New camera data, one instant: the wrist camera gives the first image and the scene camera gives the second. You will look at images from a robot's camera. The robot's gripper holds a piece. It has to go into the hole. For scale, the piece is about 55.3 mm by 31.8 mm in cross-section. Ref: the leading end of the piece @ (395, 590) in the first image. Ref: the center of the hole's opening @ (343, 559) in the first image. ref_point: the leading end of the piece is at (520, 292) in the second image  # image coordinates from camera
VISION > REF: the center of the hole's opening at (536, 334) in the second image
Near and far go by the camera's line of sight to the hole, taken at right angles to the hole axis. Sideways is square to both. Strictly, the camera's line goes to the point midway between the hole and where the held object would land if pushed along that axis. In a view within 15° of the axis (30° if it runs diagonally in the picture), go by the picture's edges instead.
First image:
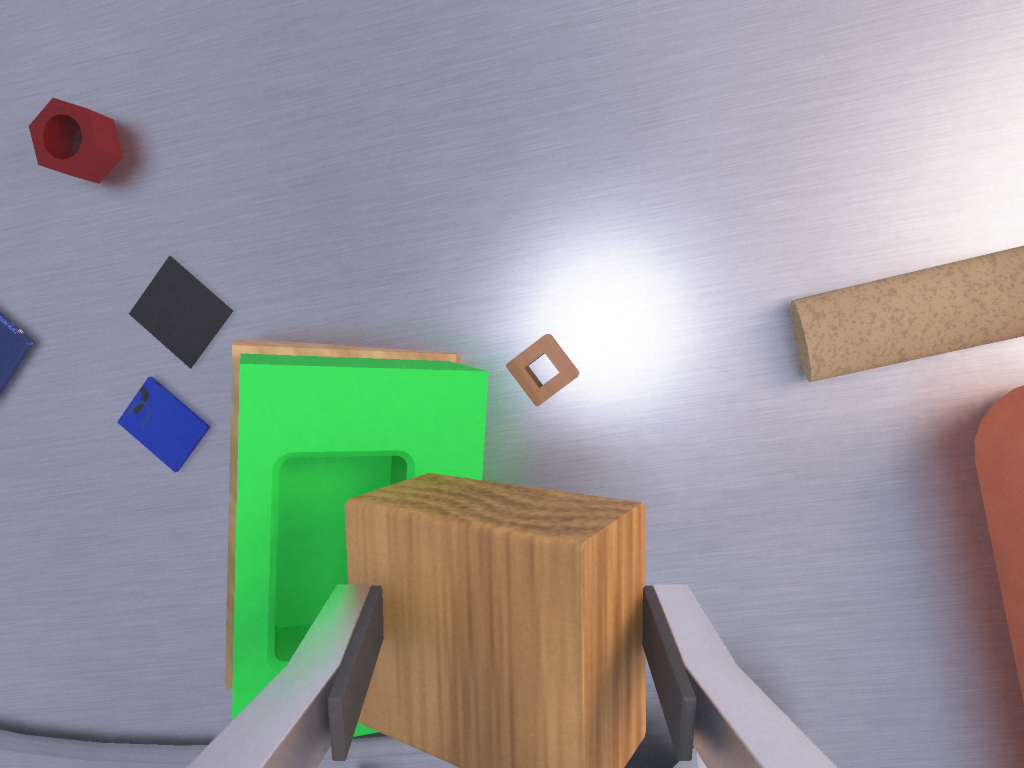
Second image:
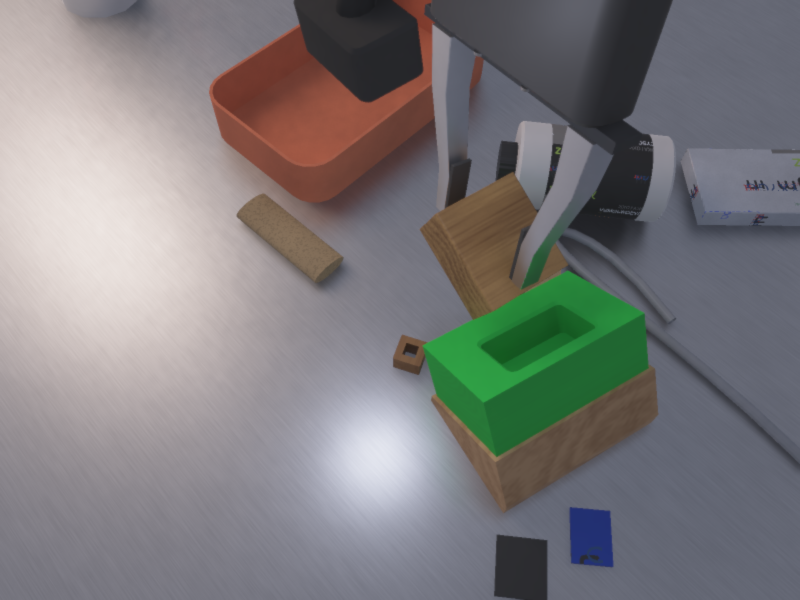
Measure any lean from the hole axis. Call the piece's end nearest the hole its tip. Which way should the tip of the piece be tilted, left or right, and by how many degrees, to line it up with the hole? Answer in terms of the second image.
Left, 20.1 degrees
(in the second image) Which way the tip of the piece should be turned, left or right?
It should be turned to the left.
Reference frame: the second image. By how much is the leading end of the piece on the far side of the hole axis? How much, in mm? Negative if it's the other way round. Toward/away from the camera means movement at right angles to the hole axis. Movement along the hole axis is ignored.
8.4
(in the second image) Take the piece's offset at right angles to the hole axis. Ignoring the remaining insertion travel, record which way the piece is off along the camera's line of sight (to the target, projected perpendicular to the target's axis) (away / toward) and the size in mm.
Away, 8.4 mm
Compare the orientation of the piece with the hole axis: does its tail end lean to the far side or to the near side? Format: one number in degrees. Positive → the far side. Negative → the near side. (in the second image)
29.3
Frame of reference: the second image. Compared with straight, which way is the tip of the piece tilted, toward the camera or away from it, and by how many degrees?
Toward the camera, 29.3°
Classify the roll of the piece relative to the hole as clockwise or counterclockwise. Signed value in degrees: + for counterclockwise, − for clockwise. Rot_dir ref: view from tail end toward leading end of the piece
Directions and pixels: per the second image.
4.1
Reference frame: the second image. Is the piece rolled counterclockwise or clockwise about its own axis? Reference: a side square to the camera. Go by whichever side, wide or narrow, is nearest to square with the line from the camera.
counterclockwise
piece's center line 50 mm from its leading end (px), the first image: (569, 637)
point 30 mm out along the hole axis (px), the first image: (360, 604)
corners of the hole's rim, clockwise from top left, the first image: (280, 459), (409, 456), (399, 649), (274, 667)
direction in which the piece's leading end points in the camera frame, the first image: [-0.84, -0.03, 0.54]
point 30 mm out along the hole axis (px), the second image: (529, 291)
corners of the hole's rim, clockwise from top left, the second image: (478, 343), (558, 300), (597, 324), (512, 371)
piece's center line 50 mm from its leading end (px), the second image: (475, 217)
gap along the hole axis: 24.6 mm
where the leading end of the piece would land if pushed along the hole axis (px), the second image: (526, 327)
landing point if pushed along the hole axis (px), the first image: (377, 556)
